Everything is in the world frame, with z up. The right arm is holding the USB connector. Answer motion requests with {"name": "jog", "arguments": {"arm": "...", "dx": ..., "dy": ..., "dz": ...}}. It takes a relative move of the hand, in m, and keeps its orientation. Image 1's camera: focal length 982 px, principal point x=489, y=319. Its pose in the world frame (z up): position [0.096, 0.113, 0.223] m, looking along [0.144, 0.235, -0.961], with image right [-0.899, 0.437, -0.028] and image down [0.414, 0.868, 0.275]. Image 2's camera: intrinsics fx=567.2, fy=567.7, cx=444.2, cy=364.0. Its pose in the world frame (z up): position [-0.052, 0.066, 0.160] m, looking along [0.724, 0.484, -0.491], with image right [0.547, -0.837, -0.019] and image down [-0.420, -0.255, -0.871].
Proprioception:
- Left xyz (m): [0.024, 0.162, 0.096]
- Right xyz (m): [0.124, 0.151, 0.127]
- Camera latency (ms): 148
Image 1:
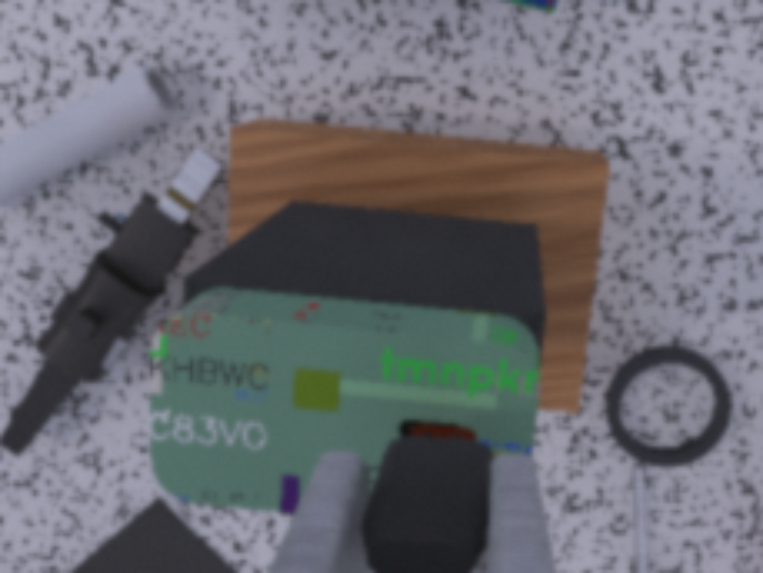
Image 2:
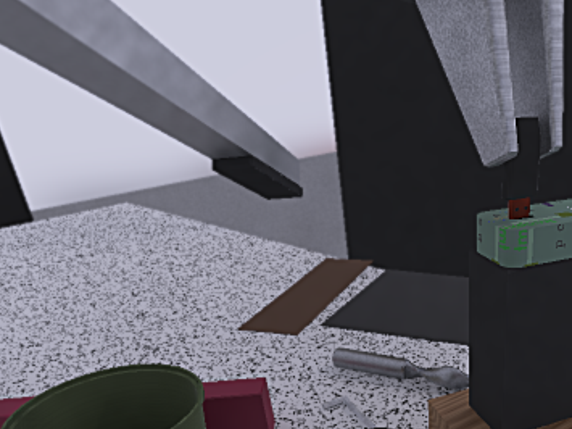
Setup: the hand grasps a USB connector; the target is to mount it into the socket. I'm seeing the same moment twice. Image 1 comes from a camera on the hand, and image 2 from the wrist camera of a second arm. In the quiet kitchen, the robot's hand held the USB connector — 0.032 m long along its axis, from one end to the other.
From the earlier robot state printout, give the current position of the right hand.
[0.124, 0.151, 0.127]

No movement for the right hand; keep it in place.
{"name": "jog", "arguments": {"arm": "right", "dx": 0.000, "dy": 0.000, "dz": 0.000}}

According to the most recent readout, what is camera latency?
148 ms
